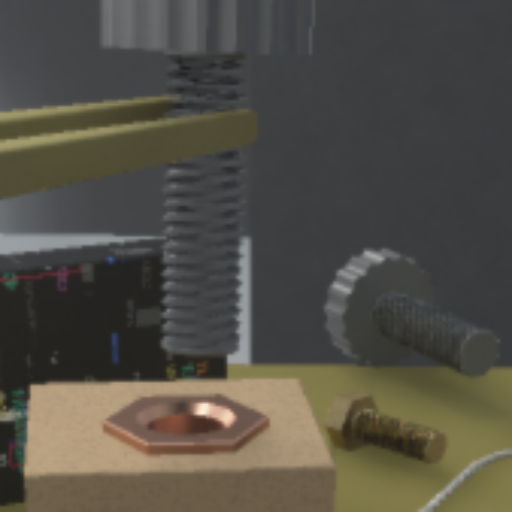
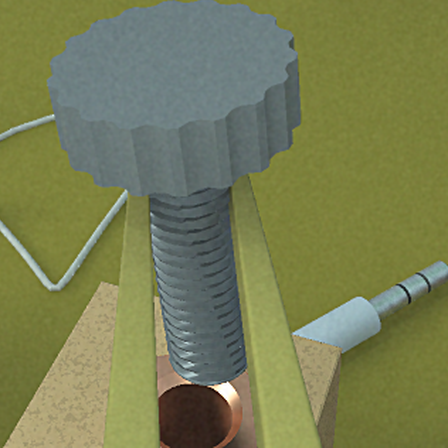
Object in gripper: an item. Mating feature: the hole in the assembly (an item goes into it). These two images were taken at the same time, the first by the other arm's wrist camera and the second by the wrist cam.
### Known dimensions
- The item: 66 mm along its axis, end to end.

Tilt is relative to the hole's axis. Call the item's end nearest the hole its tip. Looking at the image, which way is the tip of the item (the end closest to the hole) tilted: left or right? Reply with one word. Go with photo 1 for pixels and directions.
left

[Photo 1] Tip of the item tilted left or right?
Left

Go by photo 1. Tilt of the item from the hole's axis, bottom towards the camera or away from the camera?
Towards

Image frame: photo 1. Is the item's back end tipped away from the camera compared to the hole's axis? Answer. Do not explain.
Yes

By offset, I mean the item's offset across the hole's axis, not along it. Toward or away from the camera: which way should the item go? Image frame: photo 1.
Away from the camera
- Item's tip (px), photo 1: (200, 349)
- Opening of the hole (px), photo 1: (186, 417)
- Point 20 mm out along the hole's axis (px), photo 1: (184, 320)
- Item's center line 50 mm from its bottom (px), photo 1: (206, 73)
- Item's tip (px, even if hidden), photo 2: (211, 355)
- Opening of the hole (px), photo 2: (191, 411)
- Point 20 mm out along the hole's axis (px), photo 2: (187, 345)
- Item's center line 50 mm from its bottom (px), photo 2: (181, 141)
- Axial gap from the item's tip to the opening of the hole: 15.1 mm
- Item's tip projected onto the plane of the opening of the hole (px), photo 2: (212, 404)
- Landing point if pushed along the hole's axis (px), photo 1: (201, 422)

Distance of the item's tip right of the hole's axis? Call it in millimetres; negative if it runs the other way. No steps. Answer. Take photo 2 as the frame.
4.3
